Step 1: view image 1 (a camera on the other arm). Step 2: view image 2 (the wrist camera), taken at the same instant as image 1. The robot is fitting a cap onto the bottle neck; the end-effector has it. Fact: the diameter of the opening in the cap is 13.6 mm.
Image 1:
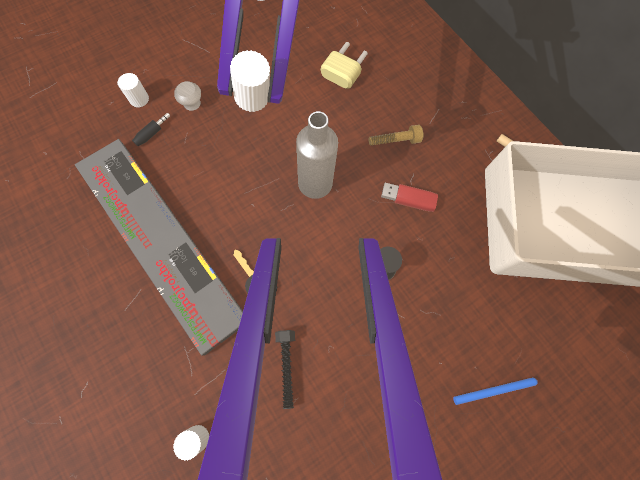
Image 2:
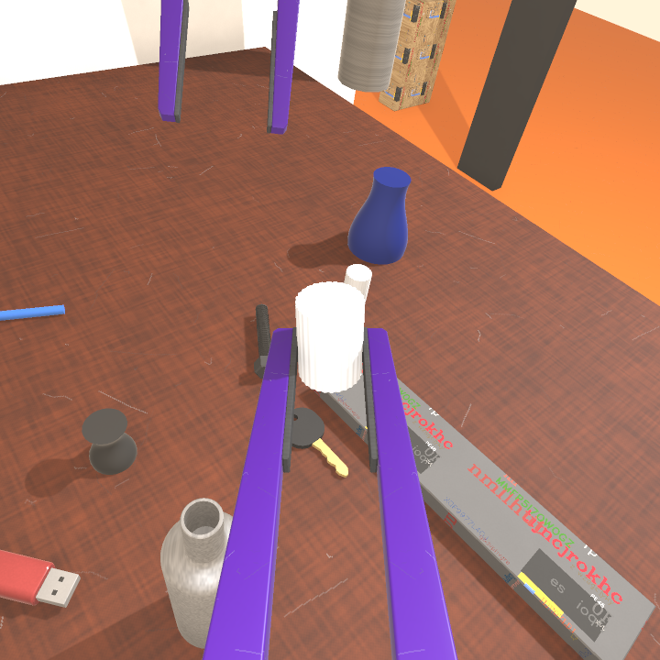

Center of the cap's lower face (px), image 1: (251, 95)
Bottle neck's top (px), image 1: (318, 119)
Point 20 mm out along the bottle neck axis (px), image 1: (319, 99)
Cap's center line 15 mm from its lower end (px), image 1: (250, 78)
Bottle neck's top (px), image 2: (201, 517)
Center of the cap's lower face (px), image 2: (330, 370)
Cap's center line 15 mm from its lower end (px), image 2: (330, 327)
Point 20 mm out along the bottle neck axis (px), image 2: (198, 486)
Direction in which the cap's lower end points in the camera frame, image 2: [0.00, 0.78, 0.62]
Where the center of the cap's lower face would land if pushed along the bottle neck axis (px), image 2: (312, 459)
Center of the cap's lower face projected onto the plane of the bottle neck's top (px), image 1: (261, 146)
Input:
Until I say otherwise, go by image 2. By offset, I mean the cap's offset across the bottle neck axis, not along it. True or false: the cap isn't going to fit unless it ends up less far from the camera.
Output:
True
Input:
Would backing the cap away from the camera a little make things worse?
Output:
Yes
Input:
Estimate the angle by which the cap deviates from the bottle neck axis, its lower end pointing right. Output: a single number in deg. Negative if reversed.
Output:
7
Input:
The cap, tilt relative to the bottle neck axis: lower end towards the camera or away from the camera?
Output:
Towards
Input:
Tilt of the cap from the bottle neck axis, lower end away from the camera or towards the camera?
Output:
Towards
